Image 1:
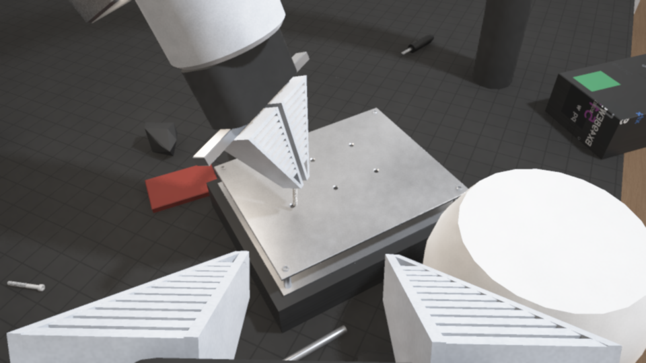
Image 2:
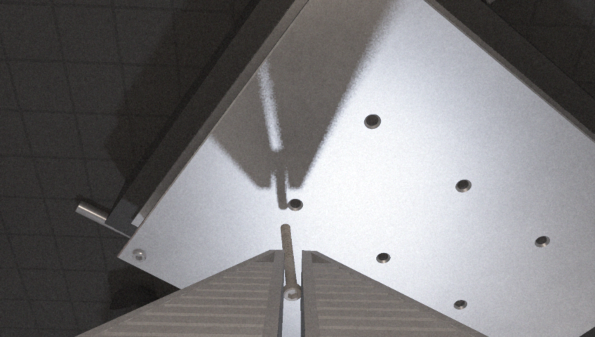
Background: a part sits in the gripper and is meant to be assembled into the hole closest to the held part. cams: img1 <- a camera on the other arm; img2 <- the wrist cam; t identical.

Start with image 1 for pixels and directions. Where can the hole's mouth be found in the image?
[292, 205]
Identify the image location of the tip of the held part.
[295, 204]
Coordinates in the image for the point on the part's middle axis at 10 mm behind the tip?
[294, 193]
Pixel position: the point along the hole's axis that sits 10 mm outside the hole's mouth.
[291, 195]
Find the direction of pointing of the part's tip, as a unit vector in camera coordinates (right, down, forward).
[-0.01, 0.78, 0.62]
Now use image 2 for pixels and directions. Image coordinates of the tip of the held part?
[285, 227]
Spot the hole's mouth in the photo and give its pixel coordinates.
[295, 204]
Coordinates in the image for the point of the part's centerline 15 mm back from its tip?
[289, 262]
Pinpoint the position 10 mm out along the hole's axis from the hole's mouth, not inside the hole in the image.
[295, 226]
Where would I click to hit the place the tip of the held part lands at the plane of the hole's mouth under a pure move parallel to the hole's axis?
[285, 215]
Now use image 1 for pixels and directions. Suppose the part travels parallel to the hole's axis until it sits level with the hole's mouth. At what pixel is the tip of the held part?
[295, 210]
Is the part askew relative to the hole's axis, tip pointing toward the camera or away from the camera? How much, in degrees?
5° toward
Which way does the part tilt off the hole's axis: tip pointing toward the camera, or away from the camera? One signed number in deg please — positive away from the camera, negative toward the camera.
-5
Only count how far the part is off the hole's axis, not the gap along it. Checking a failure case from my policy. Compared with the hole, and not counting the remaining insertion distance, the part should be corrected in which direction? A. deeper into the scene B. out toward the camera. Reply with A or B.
A
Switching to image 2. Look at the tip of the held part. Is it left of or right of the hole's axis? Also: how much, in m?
0.0028 m left
